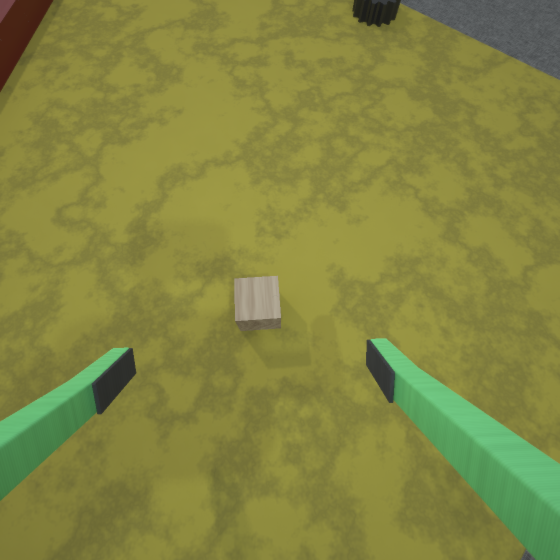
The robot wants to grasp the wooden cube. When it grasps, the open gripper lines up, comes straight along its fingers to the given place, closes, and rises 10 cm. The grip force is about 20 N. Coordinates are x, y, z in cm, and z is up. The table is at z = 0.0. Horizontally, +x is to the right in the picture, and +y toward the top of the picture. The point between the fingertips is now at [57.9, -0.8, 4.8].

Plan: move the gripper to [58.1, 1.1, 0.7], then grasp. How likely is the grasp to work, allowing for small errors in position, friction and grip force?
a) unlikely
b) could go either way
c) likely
b
